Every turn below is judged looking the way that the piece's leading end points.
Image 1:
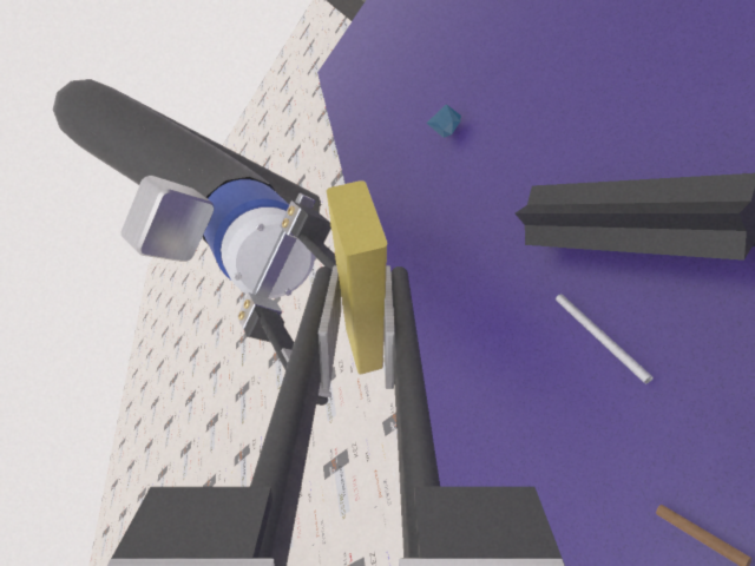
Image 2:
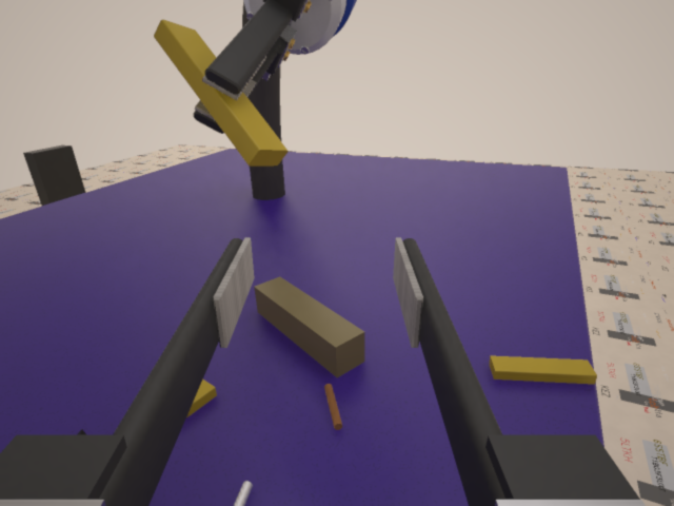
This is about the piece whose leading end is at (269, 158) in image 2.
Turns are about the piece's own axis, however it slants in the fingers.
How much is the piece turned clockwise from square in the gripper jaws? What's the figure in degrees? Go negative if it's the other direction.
-16

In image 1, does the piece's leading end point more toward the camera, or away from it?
away

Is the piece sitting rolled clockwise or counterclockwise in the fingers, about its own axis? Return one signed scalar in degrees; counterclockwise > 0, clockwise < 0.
+16
